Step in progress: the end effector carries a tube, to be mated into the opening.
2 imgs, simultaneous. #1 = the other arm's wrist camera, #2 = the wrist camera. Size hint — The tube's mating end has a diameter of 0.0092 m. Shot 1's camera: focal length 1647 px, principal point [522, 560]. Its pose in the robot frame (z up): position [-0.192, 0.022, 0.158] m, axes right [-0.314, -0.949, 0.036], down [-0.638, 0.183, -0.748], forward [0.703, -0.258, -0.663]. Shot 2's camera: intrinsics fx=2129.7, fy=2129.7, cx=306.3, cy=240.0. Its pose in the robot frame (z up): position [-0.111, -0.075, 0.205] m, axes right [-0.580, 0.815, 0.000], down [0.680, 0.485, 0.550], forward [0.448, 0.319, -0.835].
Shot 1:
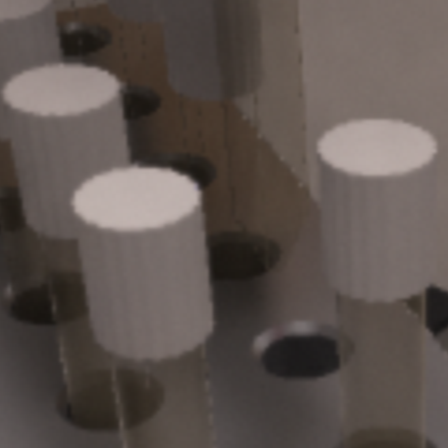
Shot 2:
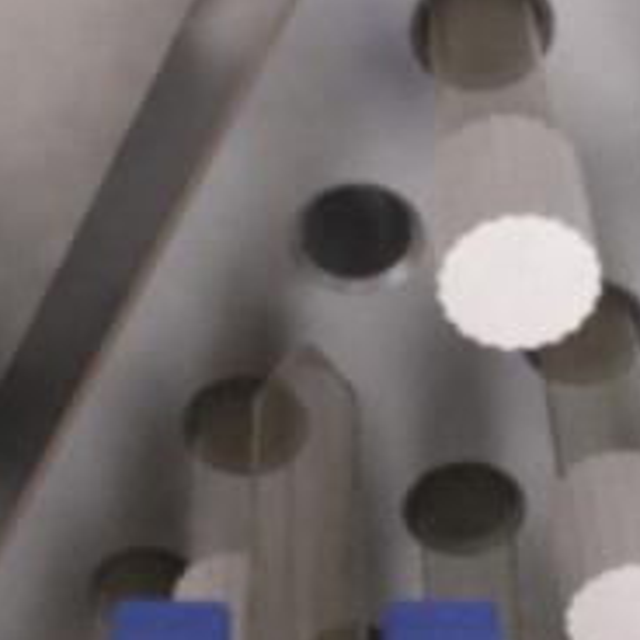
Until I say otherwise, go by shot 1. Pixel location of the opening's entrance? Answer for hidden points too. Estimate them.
[303, 349]
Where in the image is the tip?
[275, 268]
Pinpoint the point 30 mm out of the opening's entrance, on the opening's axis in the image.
[288, 121]
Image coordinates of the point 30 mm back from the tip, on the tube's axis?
[258, 33]
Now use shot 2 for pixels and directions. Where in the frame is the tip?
[306, 351]
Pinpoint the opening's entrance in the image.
[356, 239]
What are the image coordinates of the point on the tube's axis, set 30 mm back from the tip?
[306, 577]
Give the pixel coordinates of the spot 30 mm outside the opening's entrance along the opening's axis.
[364, 448]
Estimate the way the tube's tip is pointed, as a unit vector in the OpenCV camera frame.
[0.00, -0.55, 0.84]
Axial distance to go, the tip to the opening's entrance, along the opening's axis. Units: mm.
6.1 mm
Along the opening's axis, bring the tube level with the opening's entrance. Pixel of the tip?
[306, 312]
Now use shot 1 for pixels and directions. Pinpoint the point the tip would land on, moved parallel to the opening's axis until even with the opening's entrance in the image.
[278, 310]
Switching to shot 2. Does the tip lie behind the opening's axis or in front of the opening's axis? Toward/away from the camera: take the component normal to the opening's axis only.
behind
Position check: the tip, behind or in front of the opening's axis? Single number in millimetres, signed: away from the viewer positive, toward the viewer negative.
8.0
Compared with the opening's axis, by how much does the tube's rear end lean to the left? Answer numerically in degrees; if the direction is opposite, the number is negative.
0
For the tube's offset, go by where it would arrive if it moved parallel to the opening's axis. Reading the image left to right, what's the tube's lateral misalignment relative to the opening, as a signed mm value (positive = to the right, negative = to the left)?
-4.7 mm
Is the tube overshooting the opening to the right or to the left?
left
